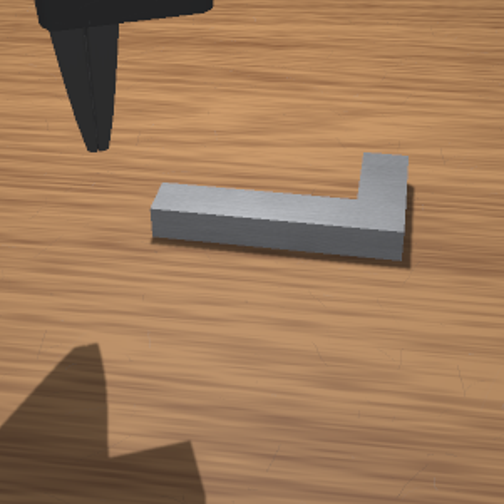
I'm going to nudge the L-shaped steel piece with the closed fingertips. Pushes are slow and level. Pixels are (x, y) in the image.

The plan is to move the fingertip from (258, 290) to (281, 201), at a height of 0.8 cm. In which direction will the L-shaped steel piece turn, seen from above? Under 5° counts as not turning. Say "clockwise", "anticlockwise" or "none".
clockwise
